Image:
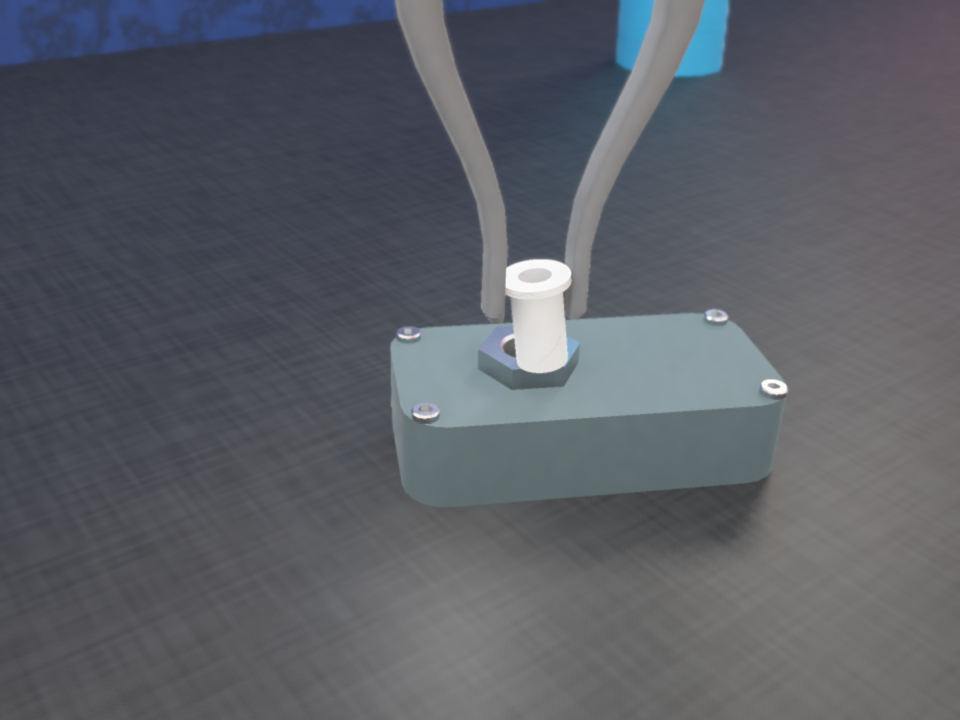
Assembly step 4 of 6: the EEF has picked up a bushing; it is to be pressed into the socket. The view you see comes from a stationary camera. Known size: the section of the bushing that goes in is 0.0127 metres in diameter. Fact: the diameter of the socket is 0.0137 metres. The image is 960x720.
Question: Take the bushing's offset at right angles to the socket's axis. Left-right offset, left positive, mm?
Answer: -3.4 mm
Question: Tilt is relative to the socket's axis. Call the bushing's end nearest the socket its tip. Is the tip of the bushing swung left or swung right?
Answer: It's swung right.
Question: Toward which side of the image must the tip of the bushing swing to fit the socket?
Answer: Left
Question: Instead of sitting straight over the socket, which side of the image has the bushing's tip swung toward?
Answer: Right
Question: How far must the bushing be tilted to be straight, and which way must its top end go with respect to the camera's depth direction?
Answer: 2.0 degrees, top end away from the camera
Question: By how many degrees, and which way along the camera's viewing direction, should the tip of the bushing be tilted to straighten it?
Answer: 2.0° toward the camera
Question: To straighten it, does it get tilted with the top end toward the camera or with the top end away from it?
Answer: Top away
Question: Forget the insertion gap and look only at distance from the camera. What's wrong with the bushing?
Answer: Too close to the camera.
